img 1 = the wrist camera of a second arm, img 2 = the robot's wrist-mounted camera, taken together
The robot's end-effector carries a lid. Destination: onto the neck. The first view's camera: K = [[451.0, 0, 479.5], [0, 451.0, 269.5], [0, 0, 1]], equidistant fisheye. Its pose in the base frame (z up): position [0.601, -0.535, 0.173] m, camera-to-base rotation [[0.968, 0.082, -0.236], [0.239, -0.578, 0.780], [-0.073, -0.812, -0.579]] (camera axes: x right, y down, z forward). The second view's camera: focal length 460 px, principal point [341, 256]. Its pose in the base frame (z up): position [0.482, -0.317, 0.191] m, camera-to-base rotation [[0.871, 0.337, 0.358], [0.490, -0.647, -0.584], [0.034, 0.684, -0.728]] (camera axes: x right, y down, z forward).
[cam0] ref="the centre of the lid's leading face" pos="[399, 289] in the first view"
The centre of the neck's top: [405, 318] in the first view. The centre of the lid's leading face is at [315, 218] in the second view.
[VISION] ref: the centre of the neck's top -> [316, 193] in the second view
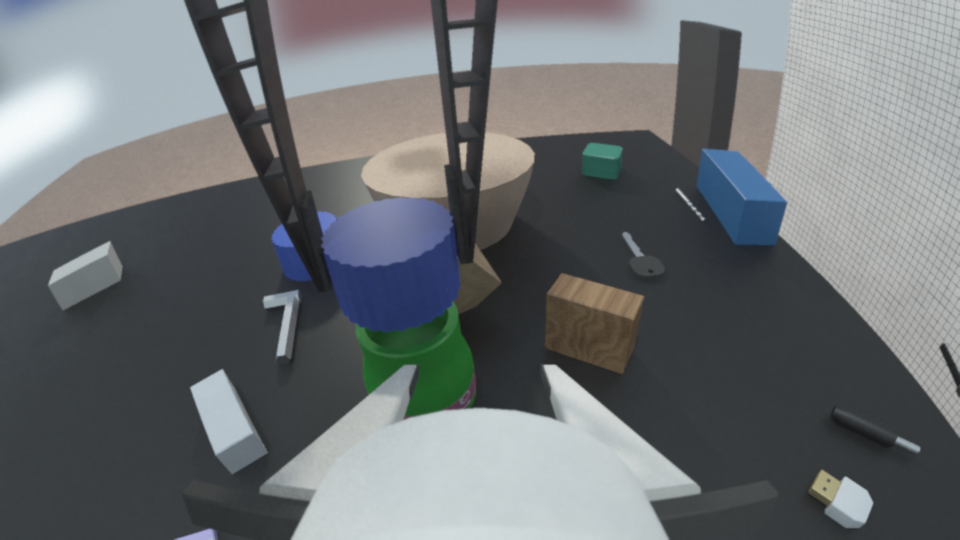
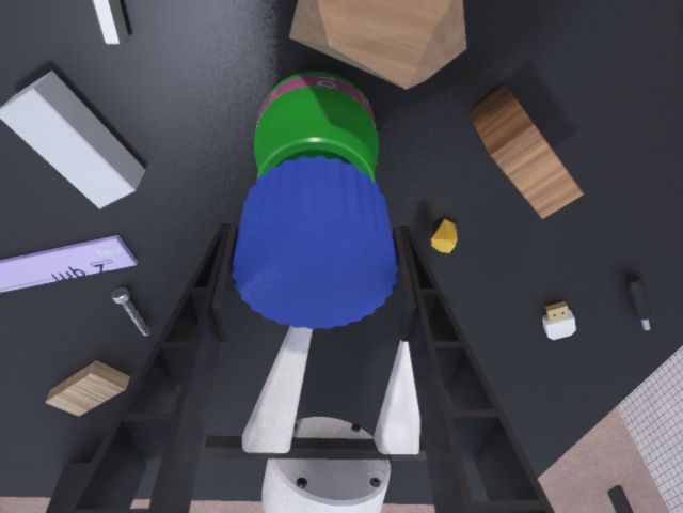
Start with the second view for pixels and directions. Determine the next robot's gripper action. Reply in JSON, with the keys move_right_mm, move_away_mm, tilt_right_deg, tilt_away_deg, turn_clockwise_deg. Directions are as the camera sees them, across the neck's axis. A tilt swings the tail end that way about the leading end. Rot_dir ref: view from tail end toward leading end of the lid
{"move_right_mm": 0.0, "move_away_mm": 0.1, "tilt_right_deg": 0, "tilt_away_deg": 0, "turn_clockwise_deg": 0}
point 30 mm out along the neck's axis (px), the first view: [392, 260]
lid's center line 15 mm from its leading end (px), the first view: [392, 258]
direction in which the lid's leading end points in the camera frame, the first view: [0.07, 0.81, 0.58]
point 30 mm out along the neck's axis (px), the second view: [315, 246]
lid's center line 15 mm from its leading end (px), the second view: [315, 247]
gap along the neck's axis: 15.5 mm
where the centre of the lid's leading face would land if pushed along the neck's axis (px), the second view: [316, 192]
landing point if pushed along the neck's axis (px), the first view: [405, 318]
